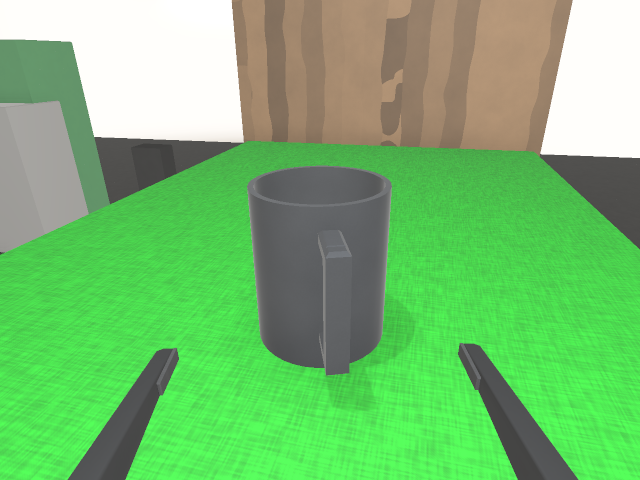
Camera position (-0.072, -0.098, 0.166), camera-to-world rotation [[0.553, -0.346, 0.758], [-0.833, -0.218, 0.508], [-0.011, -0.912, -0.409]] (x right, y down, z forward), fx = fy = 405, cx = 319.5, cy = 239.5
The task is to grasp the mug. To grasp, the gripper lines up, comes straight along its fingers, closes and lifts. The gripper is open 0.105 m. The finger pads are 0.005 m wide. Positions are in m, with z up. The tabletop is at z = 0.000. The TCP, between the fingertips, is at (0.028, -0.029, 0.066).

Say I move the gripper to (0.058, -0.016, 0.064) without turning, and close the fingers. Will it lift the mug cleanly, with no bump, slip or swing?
No.

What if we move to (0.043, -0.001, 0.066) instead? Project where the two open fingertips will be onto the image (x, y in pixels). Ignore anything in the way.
(164, 311) and (404, 307)

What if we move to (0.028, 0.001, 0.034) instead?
(145, 385) and (381, 381)
